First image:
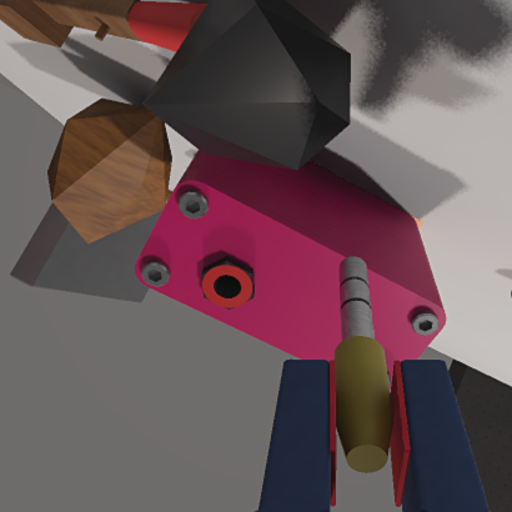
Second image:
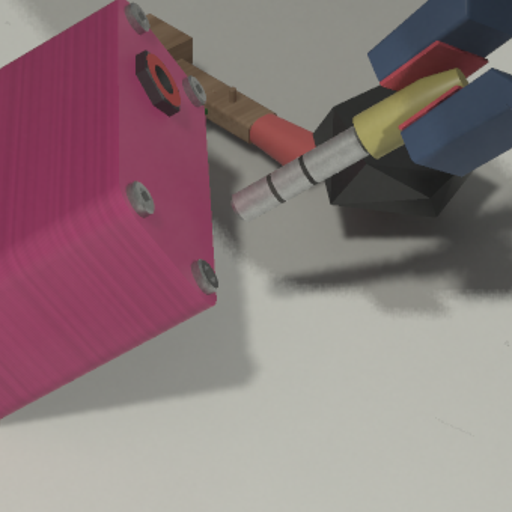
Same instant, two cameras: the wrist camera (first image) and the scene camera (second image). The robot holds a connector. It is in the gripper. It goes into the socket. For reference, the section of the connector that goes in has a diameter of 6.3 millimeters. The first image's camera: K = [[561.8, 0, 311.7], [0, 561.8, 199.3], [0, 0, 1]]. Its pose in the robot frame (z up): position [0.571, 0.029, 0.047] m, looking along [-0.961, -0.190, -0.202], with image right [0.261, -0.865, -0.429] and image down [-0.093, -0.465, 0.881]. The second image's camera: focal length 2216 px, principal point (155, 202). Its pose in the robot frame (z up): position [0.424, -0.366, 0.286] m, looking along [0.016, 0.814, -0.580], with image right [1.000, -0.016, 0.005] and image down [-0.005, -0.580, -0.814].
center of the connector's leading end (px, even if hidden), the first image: (352, 265)
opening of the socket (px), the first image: (227, 286)
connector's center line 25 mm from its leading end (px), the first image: (357, 337)
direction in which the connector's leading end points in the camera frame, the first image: [0.02, -0.45, 0.89]
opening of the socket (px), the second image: (163, 79)
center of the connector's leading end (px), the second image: (237, 210)
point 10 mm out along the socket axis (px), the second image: (205, 55)
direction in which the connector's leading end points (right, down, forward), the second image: [-0.82, 0.47, 0.34]
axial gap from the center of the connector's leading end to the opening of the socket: 2.4 mm
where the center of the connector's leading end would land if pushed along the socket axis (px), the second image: (227, 216)
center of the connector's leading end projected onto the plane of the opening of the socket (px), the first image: (352, 260)
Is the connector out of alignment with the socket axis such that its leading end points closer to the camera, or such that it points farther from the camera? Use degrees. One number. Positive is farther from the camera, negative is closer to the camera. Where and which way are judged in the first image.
-2
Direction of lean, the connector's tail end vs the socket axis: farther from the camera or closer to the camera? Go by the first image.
farther
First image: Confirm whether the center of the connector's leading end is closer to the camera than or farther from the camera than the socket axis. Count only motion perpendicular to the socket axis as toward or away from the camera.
closer
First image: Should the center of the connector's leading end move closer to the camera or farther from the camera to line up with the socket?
farther
